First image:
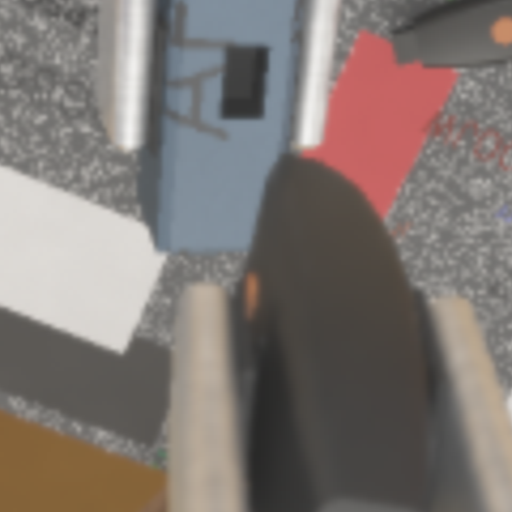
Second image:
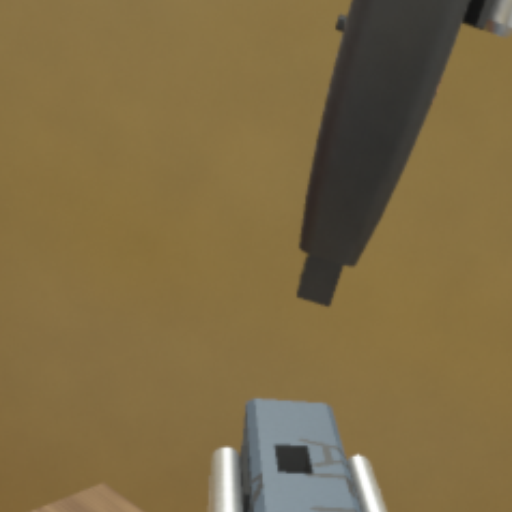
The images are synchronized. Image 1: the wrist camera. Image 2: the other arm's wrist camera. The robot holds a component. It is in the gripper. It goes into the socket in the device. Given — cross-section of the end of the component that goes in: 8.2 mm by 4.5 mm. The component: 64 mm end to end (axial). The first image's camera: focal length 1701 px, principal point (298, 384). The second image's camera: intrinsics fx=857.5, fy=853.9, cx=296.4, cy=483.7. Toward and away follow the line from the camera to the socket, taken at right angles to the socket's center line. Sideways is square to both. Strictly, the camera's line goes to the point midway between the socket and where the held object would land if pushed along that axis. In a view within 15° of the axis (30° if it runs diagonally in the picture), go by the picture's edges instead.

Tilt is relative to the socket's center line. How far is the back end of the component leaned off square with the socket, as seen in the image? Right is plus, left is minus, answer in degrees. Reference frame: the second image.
10°

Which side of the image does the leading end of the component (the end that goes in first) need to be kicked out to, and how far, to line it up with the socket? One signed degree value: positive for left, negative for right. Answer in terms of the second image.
-10°

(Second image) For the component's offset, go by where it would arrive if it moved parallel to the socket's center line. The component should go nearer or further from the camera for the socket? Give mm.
Nearer, 1.5 mm.
